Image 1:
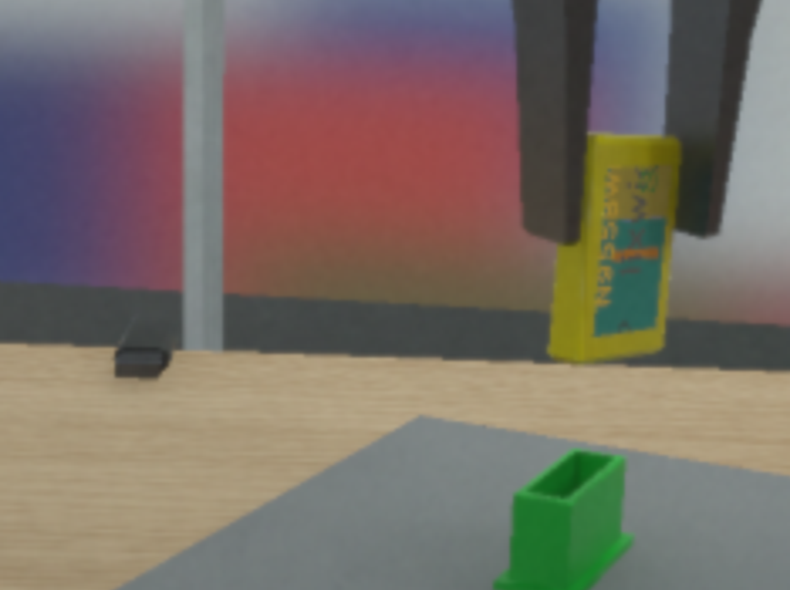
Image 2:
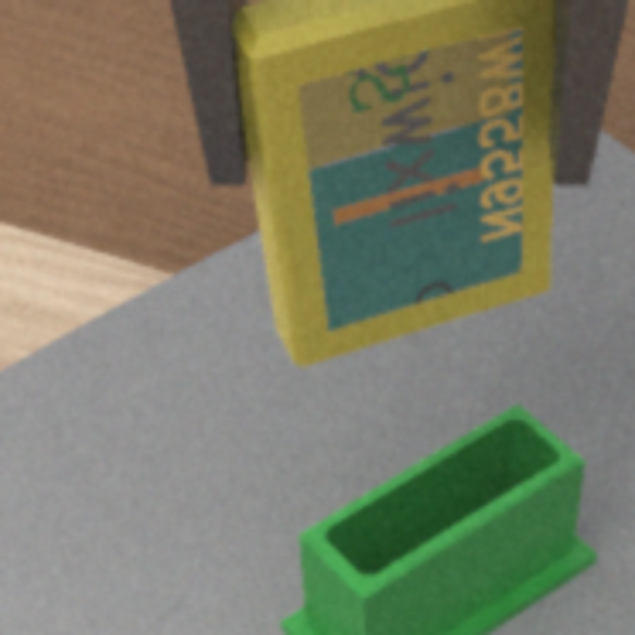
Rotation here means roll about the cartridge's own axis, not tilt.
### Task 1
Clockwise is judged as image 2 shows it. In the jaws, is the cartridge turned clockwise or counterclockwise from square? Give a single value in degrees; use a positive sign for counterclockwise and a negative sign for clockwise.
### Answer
21
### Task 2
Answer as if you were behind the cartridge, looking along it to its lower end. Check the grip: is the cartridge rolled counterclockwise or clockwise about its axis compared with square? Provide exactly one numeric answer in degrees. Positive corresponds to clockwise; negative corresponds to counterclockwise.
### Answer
-21
